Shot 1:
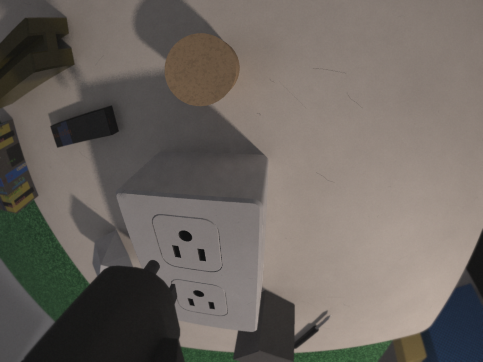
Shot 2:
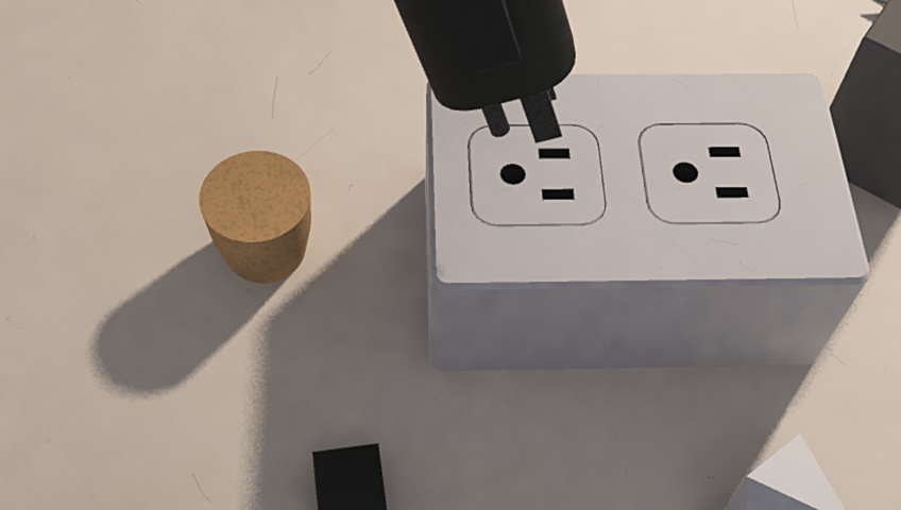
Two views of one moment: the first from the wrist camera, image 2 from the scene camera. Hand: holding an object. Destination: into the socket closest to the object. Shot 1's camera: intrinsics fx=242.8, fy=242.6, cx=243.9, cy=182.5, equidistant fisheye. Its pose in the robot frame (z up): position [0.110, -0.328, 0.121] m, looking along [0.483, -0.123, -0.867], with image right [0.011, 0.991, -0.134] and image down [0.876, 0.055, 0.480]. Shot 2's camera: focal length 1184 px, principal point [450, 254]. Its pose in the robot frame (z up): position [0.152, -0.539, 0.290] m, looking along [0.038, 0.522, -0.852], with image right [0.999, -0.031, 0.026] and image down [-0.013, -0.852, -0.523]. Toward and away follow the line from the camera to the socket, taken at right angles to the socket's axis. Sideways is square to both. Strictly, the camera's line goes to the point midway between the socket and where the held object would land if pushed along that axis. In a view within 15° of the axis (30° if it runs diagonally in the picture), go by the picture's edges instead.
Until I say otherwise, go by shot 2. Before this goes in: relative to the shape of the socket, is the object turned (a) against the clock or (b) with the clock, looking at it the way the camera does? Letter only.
a
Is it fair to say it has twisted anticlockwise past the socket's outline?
Yes
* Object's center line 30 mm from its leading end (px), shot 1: [127, 331]
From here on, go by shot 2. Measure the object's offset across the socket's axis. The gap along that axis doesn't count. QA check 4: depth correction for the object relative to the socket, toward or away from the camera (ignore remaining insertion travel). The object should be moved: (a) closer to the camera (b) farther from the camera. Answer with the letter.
b
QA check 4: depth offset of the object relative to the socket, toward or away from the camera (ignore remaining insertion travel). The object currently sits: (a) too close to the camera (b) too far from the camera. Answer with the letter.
a
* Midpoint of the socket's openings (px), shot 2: [535, 173]
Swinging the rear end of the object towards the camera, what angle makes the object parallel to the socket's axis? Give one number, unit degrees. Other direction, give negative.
+5
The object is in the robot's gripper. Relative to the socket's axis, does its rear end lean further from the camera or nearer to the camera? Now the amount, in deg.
Further, 5°
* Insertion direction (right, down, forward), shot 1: [0.13, -0.48, 0.87]
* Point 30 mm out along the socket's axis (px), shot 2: [547, 98]
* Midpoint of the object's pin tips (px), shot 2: [525, 125]
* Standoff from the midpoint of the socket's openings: 24.8 mm
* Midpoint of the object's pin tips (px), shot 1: [156, 277]
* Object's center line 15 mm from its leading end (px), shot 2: [508, 79]
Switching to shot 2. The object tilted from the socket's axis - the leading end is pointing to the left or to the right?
Right
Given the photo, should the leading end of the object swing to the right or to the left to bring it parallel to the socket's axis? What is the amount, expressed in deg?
Left, 20°
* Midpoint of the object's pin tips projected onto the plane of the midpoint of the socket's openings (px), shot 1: [178, 236]
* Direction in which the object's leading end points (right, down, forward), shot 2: [0.29, 0.61, 0.74]
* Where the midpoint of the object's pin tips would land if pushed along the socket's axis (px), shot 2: [517, 185]
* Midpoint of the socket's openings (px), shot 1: [187, 245]
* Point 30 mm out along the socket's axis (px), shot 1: [163, 297]
